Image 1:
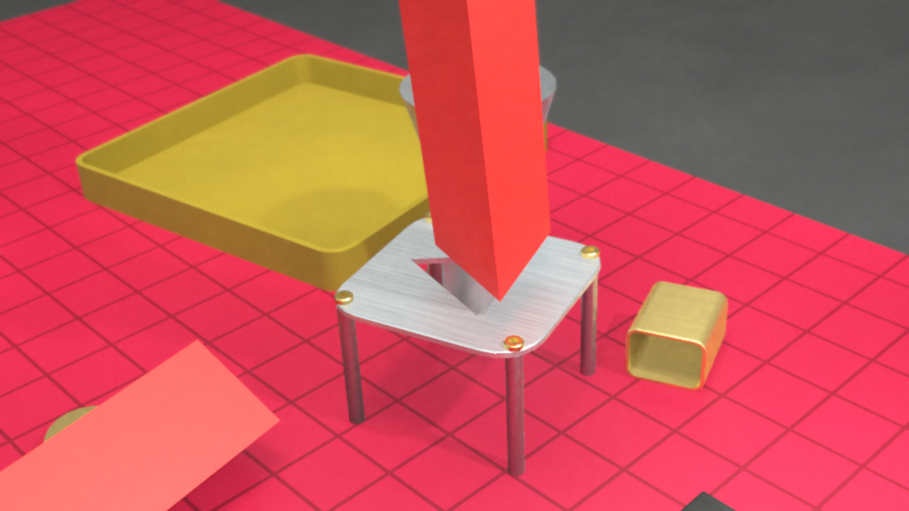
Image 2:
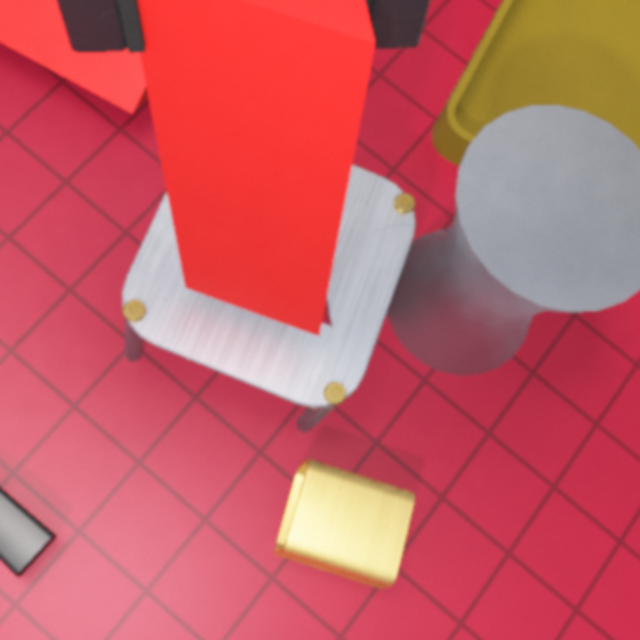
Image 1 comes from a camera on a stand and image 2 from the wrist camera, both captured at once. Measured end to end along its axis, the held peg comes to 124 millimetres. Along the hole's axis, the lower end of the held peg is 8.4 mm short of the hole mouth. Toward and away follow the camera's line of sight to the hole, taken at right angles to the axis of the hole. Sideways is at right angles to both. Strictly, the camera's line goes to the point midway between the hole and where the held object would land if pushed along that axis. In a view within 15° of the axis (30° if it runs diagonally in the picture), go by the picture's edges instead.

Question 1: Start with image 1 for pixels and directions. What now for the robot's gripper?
Swing the held peg's upper end 4 degrees right and 7 degrees farther from the camera, pivoting on its leading end. Shift the held peg 6.5 mm left and 5.0 mm farther from the camera. Then push it straight in.
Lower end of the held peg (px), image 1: (495, 258)
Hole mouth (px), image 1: (473, 274)
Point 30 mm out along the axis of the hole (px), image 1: (470, 186)
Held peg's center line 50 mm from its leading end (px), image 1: (478, 110)
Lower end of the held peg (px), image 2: (266, 275)
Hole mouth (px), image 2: (278, 260)
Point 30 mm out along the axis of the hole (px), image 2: (296, 218)
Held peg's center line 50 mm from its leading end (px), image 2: (268, 187)
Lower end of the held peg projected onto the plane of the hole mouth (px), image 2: (262, 285)
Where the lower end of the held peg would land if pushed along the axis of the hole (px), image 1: (495, 282)

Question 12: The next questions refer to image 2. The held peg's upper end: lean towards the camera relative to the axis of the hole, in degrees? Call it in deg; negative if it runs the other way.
0

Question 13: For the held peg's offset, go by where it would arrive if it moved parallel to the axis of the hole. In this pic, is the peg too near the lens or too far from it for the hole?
Too near

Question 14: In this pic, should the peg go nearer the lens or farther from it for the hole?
Farther
